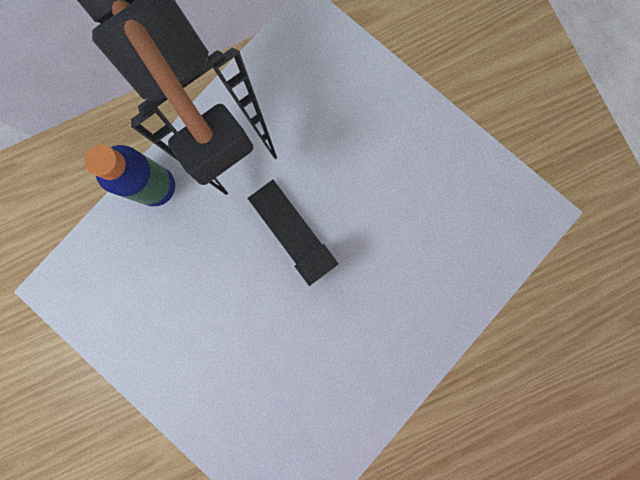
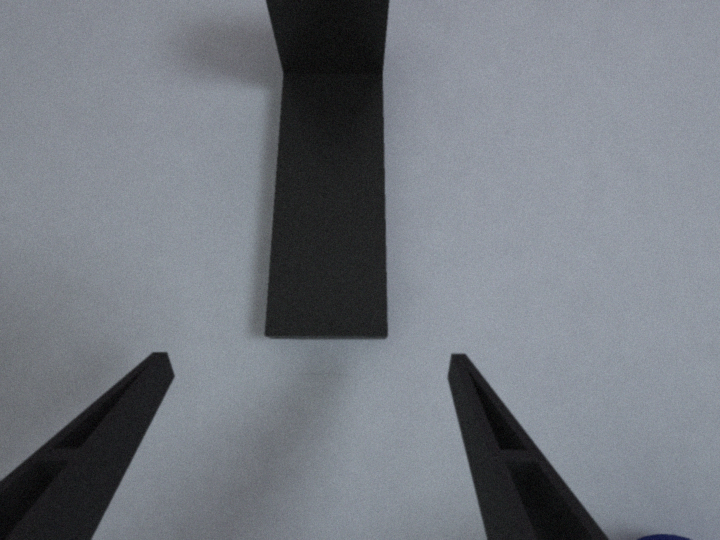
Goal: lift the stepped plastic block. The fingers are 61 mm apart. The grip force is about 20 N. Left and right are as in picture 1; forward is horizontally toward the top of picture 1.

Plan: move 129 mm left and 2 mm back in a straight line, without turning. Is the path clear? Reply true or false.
false
